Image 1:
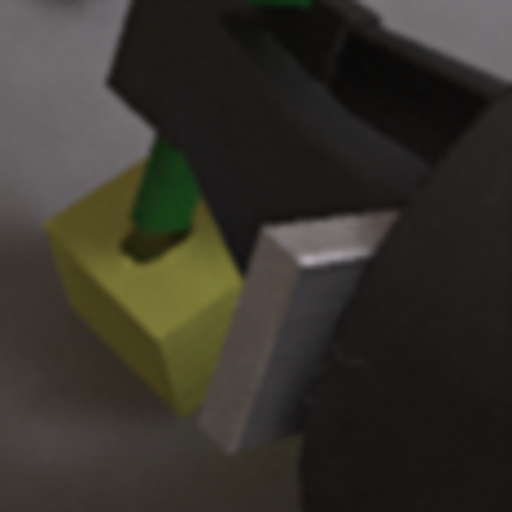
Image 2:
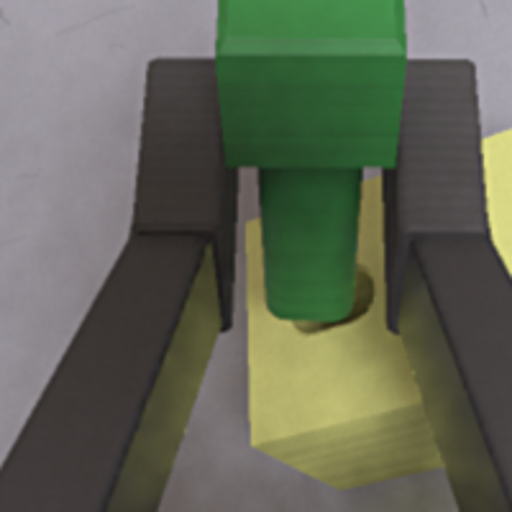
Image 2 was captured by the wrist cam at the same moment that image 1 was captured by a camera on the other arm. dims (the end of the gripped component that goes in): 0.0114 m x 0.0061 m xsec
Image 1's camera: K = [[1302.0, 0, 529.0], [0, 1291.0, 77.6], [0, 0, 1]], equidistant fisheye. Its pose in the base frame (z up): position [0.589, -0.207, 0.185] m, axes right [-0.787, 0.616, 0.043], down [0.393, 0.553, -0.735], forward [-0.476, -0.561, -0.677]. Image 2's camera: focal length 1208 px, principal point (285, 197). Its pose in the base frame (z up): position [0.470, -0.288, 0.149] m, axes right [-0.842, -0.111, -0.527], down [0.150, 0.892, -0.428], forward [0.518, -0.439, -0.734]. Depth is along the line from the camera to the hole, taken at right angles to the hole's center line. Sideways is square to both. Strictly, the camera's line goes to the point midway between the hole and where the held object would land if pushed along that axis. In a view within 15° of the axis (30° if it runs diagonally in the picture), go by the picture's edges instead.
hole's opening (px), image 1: (157, 235)
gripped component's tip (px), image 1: (160, 221)
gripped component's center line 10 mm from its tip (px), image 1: (176, 168)
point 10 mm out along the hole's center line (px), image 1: (147, 194)
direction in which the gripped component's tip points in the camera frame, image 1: [-0.37, 0.88, 0.28]
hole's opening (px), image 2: (329, 299)
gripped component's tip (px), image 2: (309, 299)
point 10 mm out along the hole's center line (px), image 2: (289, 270)
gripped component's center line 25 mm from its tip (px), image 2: (310, 195)
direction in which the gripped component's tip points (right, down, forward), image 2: [0.01, 0.53, 0.85]
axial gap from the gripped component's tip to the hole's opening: 5.4 mm
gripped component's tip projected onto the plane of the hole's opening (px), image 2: (330, 314)
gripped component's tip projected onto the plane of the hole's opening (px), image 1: (165, 242)
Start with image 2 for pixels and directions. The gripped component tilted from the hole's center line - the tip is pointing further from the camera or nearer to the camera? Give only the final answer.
further
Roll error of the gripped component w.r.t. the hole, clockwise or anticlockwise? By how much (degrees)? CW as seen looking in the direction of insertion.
clockwise, 2.8°
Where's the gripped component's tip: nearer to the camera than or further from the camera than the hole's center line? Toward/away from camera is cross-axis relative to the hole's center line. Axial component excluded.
nearer
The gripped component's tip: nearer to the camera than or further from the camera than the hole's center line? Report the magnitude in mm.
nearer, 1.6 mm
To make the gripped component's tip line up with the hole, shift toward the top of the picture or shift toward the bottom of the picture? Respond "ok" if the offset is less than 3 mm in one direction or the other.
ok
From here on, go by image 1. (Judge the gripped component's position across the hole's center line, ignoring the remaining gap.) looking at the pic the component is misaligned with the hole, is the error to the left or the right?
to the right
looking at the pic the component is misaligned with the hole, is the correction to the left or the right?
to the left
